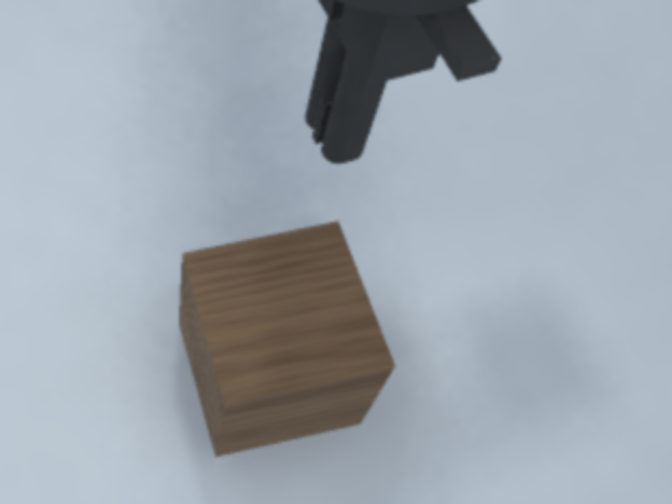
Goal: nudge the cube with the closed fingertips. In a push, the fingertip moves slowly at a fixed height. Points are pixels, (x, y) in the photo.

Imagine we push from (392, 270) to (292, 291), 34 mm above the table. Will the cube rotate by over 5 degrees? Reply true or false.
true
